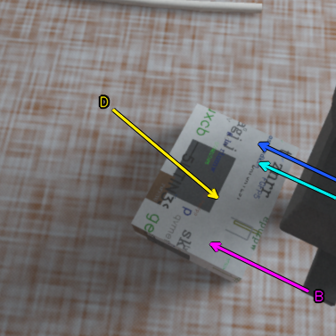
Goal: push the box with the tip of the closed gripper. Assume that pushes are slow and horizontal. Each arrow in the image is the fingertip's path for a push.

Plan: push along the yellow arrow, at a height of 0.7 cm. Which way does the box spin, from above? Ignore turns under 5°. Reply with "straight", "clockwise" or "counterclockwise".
straight
